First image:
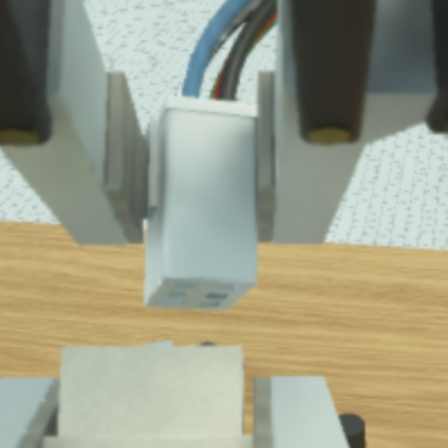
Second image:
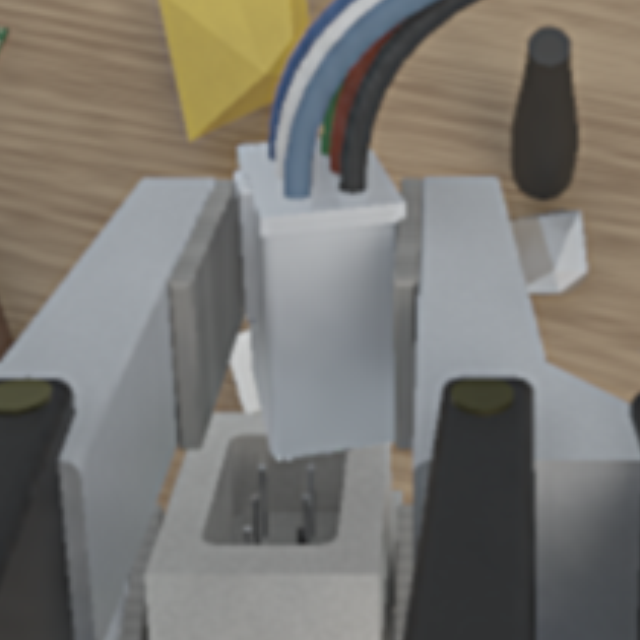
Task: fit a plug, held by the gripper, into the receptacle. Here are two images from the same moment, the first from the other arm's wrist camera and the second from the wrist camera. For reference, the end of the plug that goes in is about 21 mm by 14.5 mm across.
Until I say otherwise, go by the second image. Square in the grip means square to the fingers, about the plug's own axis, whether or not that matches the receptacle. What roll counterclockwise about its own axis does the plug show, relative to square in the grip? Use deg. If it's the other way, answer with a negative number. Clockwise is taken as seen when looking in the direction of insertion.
15

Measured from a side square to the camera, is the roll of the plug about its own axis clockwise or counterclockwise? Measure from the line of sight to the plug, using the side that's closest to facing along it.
Counterclockwise

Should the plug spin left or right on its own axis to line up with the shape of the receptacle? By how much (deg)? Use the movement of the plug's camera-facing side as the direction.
Left, 15°

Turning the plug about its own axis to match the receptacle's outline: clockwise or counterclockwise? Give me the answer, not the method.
Clockwise

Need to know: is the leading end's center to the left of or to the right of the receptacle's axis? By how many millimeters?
Right, 5 mm

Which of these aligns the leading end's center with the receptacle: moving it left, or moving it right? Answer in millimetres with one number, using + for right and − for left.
-5

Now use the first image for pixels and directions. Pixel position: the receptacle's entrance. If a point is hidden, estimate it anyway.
[162, 363]

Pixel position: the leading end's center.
[198, 295]

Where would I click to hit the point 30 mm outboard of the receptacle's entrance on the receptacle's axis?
[166, 181]

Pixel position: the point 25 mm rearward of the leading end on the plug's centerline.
[199, 147]

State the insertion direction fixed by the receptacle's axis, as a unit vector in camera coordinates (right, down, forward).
[0.00, 0.97, -0.25]

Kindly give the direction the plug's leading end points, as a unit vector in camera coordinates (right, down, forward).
[0.01, 0.97, -0.25]

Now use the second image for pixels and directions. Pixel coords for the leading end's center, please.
[323, 402]

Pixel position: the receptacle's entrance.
[279, 485]

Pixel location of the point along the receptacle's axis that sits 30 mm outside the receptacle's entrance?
[270, 250]

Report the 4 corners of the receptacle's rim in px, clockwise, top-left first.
[230, 434], [350, 434], [336, 544], [198, 544]

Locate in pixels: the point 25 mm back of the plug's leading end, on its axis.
[316, 201]

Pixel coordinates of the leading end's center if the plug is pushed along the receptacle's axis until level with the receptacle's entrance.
[325, 484]

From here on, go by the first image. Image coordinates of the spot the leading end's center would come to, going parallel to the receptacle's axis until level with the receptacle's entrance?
[197, 363]
